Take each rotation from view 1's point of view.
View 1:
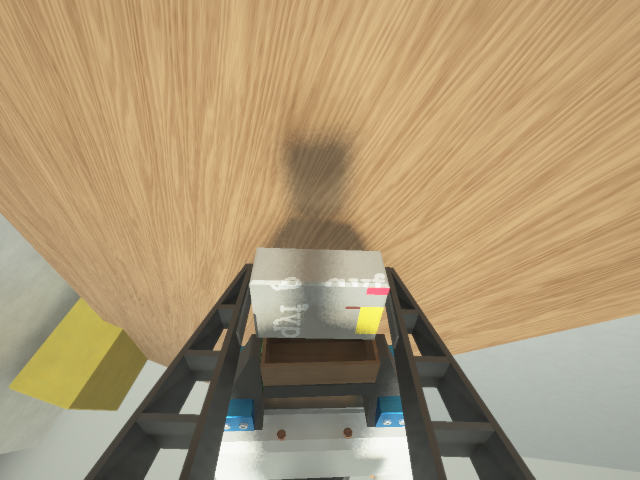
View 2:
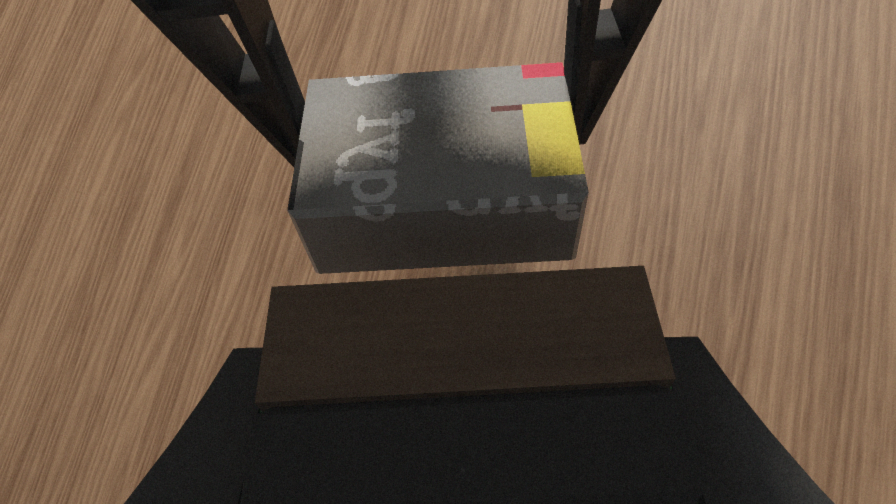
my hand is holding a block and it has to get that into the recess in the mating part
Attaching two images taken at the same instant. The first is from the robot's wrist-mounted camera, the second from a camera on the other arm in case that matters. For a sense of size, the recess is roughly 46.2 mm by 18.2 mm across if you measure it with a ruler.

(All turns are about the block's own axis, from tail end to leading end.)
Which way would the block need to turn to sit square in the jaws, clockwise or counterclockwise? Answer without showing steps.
Clockwise
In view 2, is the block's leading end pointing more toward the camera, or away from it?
Toward
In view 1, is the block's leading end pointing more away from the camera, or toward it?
Away
